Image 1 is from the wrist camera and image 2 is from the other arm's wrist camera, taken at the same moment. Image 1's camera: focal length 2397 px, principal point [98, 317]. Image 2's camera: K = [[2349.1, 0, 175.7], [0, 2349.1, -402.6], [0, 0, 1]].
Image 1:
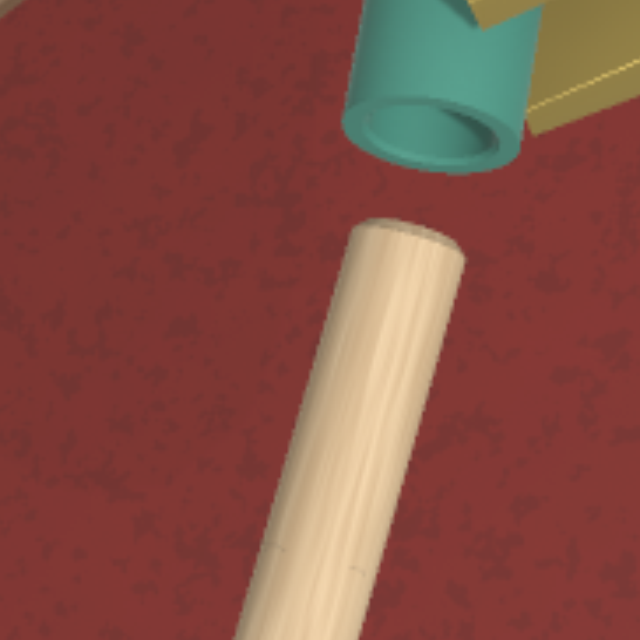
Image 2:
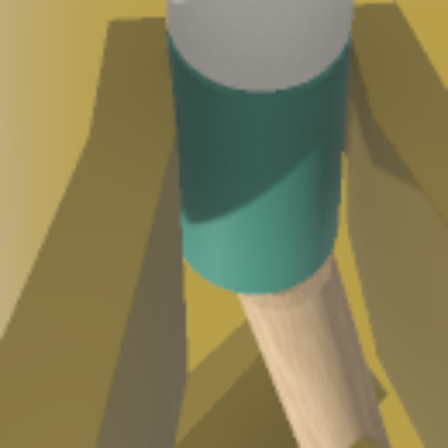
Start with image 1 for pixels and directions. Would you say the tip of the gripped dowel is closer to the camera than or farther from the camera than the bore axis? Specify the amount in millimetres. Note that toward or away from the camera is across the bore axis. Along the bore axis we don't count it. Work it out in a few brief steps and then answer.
Image 1: tip at [412, 232], bore at [430, 136]
Image 2: tip at [279, 253], bore at [255, 219]
Let g be the gap along the axis, d the offset away from image 1's camera, and s the offset to the right in image 1
s ≈ -0.1 mm
In image 1 it looks 8.1 mm out along the axis: 0.91 g + 0.41 d = 8.1
In image 2 it looks 2.3 mm across the axis (right is positive): 0.91 d + 0.42 s = 2.3
Solving: g = 7.7 mm, d = 2.6 mm
Answer: 2.6 mm farther
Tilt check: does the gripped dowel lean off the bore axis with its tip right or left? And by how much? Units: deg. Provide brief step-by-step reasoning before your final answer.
Tip at [412, 232]
30 mm back along its center line: [313, 578]
If it were straight, that would be at [352, 577]
The difference has a component of 39.4 px left
At about 12.43 px/mm, that's 39.4 / 12.43 = 3.2 mm
Its tail end leans asin(3.2 / 30) = 6° that way, so its tip points right
Answer: 6° right
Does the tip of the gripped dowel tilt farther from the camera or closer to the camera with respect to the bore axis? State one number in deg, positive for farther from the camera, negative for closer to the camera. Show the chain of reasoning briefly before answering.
If it were straight, the gripped dowel would be seen about 68° from end-on
It's seen about 80° from end-on
Its tail end leans 80 - 68 = 12° farther from the camera, so its tip points closer to the camera
Answer: -12
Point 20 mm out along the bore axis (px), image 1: [392, 359]
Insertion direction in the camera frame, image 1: [0.20, -0.93, 0.31]
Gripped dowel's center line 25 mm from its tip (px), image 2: [310, 343]
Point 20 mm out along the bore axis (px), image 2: [252, 332]
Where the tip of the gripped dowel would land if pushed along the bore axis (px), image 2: [280, 208]
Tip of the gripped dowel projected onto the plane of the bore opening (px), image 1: [426, 147]
